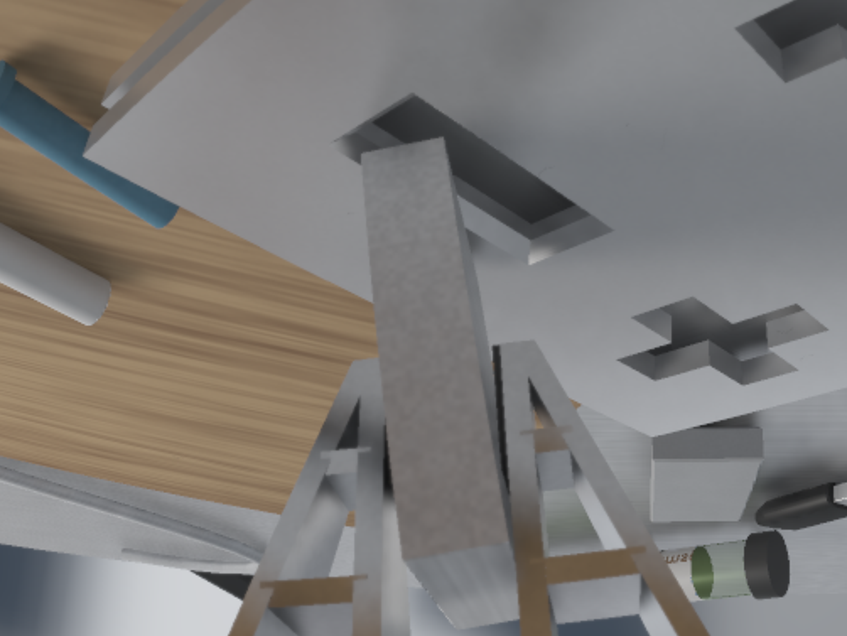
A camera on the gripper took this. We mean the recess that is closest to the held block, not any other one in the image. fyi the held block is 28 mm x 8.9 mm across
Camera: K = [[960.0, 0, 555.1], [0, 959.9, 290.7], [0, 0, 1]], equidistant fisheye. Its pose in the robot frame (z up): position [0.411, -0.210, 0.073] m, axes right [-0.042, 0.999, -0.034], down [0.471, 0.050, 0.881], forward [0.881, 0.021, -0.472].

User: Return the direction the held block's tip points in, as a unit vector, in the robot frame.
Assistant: [0.08, -0.21, -0.97]
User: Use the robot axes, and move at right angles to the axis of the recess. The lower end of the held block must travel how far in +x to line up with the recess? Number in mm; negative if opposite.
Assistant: -4
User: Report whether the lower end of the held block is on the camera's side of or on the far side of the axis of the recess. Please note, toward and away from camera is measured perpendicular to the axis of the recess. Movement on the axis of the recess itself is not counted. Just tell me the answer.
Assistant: Far side
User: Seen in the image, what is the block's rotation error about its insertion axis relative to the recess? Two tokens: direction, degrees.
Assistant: clockwise 37.0
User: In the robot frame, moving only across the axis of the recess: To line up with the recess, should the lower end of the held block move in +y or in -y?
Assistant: +y
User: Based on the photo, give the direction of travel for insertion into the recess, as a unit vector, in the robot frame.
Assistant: [0.00, 0.00, -1.00]
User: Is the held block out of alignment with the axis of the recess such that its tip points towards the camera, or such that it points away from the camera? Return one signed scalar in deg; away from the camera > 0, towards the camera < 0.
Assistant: 6.1
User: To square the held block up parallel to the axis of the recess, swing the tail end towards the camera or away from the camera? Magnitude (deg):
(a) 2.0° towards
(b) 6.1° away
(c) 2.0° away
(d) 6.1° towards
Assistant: b
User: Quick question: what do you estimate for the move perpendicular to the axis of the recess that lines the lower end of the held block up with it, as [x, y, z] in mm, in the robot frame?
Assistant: [-4.4, 6.2, 0.0]
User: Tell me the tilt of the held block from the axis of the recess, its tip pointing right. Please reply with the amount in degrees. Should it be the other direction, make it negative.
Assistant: -11.6
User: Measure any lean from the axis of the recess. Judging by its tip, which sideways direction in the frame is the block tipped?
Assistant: Left
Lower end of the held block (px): [424, 221]
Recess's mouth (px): [477, 189]
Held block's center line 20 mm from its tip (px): [445, 371]
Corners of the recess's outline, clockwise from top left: [352, 146], [413, 109], [591, 228], [529, 254]
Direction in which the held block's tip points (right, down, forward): [-0.18, -0.83, 0.53]
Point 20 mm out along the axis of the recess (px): [463, 349]
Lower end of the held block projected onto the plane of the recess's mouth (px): [426, 207]
